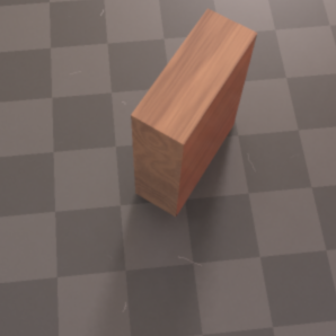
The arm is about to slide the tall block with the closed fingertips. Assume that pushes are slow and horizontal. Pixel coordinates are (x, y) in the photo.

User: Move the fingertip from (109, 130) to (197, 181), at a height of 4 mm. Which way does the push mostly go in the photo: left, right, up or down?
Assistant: right

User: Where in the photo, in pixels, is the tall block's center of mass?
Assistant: (190, 120)

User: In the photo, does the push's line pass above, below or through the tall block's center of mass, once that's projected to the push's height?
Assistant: Below it

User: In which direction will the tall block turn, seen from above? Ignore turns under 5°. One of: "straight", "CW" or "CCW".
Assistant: CCW
